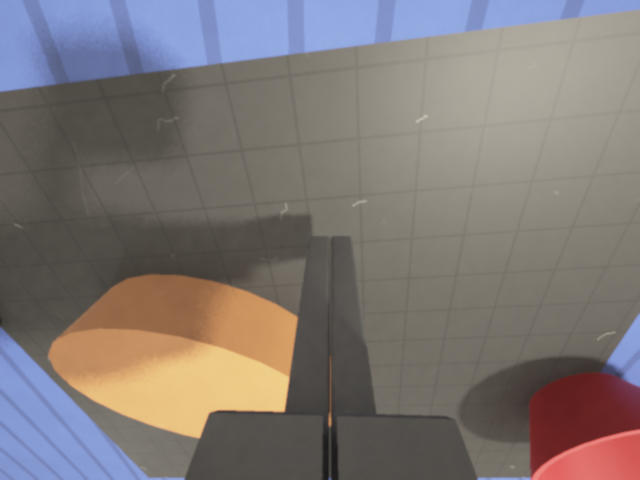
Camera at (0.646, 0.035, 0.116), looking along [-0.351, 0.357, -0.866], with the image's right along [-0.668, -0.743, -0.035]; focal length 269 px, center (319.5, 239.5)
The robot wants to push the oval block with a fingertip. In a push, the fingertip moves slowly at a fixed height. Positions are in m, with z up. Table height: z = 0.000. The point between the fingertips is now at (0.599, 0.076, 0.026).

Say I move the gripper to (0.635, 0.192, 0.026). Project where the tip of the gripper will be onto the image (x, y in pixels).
(113, 338)

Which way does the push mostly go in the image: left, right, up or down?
left

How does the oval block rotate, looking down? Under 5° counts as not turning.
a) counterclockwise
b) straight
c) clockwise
a

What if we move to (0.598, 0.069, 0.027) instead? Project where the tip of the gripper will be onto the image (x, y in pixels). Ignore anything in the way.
(344, 254)

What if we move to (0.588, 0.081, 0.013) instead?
(337, 265)

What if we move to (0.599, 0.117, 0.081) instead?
(219, 449)

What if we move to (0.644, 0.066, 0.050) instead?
(245, 182)

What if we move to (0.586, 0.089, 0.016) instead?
(327, 281)

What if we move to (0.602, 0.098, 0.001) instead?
(294, 251)
